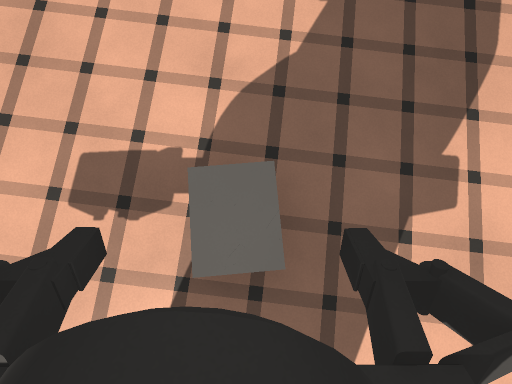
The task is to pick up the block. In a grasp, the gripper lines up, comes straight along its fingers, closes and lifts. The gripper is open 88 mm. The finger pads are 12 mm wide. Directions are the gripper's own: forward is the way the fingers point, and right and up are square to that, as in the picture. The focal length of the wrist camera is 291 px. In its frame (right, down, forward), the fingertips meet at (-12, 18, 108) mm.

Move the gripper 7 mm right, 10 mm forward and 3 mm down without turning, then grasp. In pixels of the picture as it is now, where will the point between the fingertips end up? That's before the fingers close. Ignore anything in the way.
(242, 230)

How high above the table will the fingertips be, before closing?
9 mm

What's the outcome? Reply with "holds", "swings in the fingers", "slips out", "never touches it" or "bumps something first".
holds
